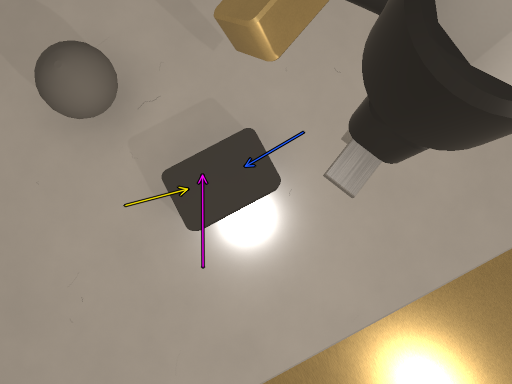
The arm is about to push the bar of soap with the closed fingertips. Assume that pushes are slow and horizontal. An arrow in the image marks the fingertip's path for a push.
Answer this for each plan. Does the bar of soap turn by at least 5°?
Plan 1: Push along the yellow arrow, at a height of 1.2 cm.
No
